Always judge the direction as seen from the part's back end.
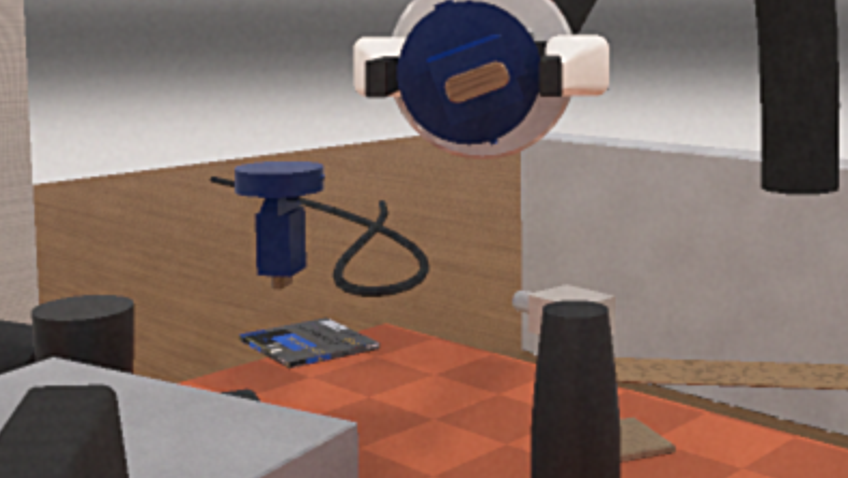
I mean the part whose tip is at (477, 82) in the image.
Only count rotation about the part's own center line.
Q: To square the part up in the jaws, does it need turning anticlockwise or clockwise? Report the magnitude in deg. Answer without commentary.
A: 19 degrees anticlockwise
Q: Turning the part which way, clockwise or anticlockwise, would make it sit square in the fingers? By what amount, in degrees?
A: 19 degrees anticlockwise
